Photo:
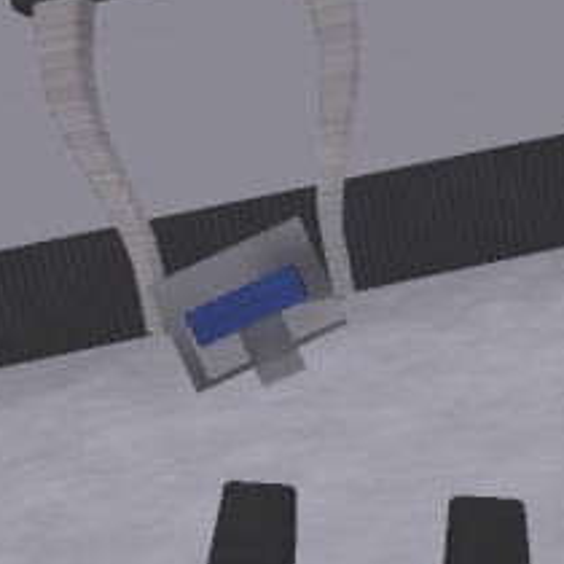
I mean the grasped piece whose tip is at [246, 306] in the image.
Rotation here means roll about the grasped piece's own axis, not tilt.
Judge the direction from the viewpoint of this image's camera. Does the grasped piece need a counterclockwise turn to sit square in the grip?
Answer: No
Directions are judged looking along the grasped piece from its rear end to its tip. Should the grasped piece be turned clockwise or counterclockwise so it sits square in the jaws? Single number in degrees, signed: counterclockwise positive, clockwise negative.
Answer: 13.7
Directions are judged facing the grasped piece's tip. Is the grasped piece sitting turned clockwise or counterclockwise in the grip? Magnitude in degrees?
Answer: Counterclockwise, 13.7°
